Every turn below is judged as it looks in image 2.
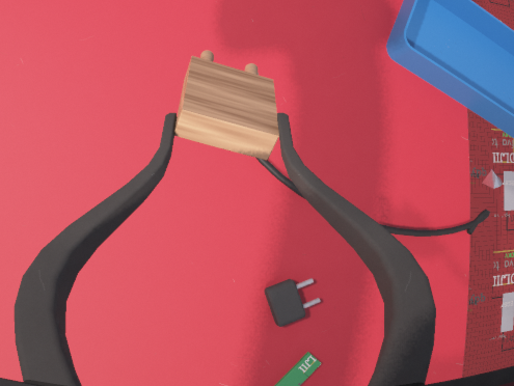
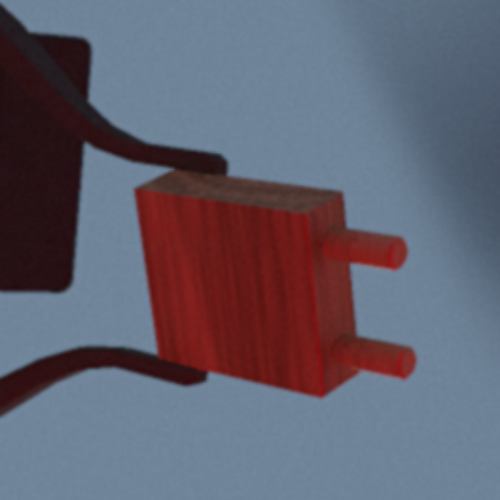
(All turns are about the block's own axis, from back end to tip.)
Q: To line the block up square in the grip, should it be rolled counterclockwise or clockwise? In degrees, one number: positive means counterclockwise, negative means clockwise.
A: -18.1
